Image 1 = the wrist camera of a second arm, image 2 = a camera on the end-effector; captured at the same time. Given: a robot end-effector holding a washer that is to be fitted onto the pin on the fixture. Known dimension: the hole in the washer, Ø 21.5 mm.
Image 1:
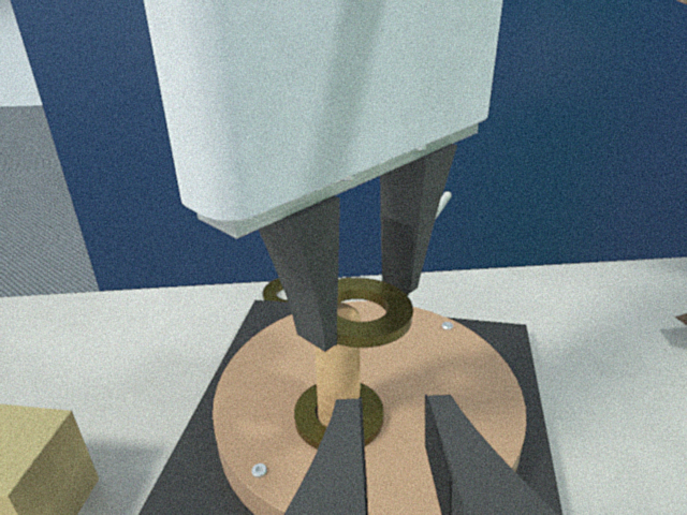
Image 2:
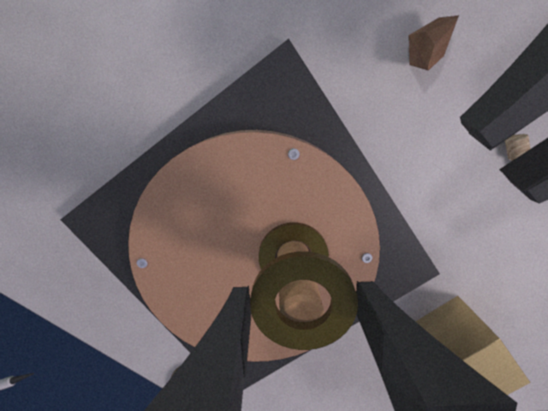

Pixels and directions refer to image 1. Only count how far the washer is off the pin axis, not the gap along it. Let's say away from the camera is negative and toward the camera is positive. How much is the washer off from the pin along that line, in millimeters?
+8.1 mm
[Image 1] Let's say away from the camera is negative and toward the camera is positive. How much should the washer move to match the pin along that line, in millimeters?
-8.1 mm
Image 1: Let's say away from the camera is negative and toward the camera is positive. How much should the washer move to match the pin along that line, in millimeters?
-8.1 mm
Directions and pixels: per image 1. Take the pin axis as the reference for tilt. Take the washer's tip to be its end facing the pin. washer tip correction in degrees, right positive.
2.7
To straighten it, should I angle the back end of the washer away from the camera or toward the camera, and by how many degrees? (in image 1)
Toward the camera, 2.1 degrees
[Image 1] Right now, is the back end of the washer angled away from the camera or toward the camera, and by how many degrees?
Away from the camera, 2.1 degrees
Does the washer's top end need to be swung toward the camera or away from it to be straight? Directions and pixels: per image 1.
The top end needs to be swung toward the camera.
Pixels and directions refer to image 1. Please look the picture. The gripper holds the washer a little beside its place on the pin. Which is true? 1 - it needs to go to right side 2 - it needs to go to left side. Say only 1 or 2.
2
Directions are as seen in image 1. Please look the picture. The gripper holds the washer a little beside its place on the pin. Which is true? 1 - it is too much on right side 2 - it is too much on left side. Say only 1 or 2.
1
